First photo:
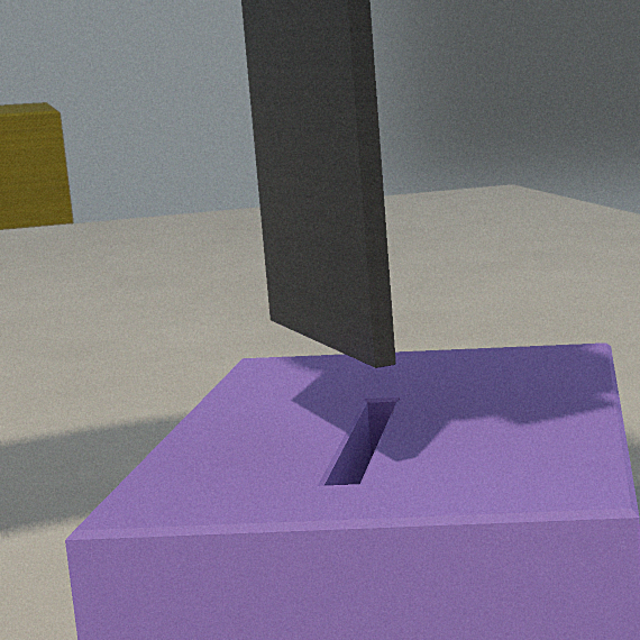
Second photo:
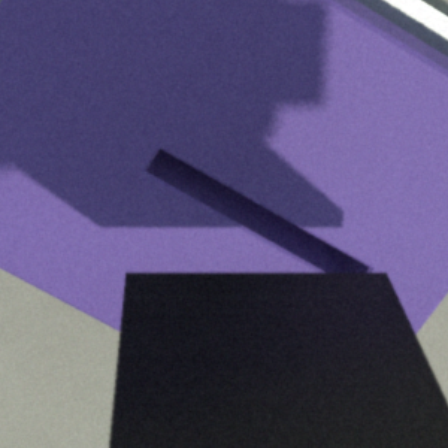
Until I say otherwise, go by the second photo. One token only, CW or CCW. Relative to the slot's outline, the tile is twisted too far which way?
CCW
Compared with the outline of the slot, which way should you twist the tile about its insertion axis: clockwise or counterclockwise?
Twist it clockwise.
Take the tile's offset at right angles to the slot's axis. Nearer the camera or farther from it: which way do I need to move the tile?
Nearer the camera.
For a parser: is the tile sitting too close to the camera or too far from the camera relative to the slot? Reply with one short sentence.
It is too far from the camera.
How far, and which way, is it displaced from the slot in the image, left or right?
3.3 mm left
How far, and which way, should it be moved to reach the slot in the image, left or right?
3.3 mm right
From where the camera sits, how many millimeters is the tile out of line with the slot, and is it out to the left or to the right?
3.3 mm, to the left
